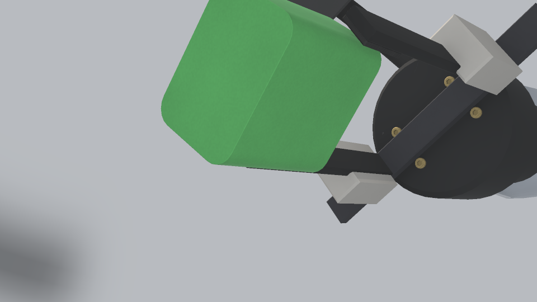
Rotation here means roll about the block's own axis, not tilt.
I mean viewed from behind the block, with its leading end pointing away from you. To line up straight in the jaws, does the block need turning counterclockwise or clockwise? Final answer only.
Counterclockwise
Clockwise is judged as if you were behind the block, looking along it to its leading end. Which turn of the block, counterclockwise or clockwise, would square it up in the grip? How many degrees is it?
Counterclockwise, 17 deg
